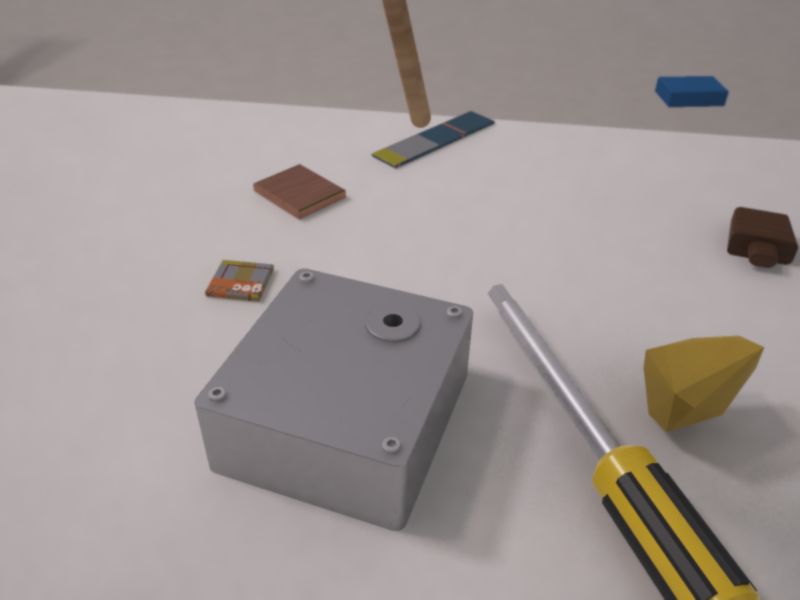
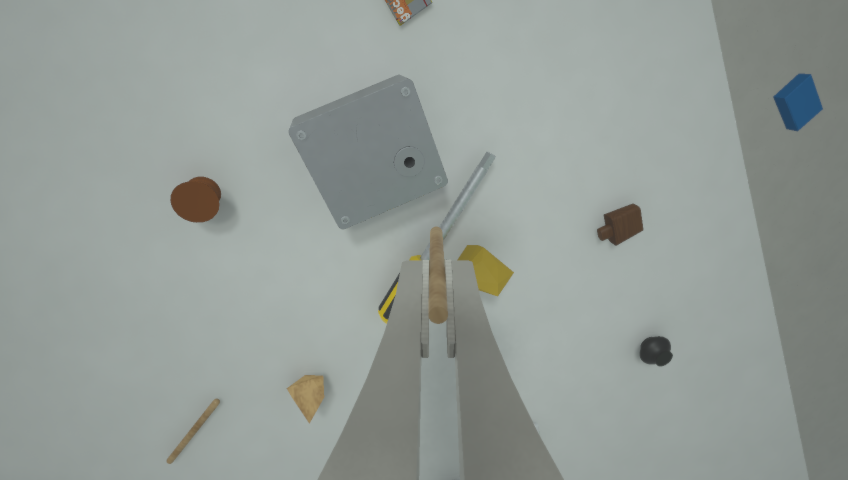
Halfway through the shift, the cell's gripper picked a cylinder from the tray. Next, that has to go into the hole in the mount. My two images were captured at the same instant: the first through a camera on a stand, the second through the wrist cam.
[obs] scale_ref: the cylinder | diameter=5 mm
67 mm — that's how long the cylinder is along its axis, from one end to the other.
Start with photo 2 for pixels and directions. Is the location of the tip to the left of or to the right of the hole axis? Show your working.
Tip at [436, 230], hole at [409, 162]
Gap along the axis ≈ 68.5 mm
Pushed straight in, it lands at [406, 180]
Its miss has a component of 3.2 px left
Scale that way ≈ 1.79 px/mm
Offset = 3.2 / 1.79 = 1.8 mm
Answer: left

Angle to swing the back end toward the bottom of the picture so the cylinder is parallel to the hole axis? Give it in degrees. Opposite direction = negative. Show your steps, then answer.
Tip at [436, 230]
50 mm back along its center line: [437, 284]
If it were straight, that would be at [475, 298]
The difference has a component of 15.0 px toward the top of the picture
At about 2.82 px/mm, that's 15.0 / 2.82 = 5.3 mm
Its back end leans asin(5.3 / 50) = 6° that way, so its tip points toward the bottom of the picture
Answer: 6

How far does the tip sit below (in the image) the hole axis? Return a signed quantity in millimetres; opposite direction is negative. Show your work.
Tip at [436, 230], hole at [409, 162]
Gap along the axis ≈ 68.5 mm
Pushed straight in, it lands at [406, 180]
Its miss has a component of 17.9 px toward the bottom of the picture
Scale that way ≈ 1.76 px/mm
Offset = 17.9 / 1.76 = 10.2 mm
Answer: 10.2

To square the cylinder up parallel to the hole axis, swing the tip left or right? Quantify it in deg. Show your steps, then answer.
Tip at [436, 230]
50 mm back along its center line: [437, 284]
If it were straight, that would be at [475, 298]
The difference has a component of 37.2 px left
At about 3.24 px/mm, that's 37.2 / 3.24 = 11.5 mm
Its back end leans asin(11.5 / 50) = 13° that way, so its tip points right
Answer: 13 degrees left
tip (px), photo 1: [422, 126]
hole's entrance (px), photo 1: [393, 320]
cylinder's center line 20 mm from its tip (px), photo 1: [405, 49]
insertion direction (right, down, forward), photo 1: [-0.01, 0.78, 0.63]
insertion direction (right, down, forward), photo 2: [-0.23, -0.42, 0.88]
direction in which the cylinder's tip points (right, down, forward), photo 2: [0.00, -0.33, 0.94]
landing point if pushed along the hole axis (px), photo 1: [415, 337]
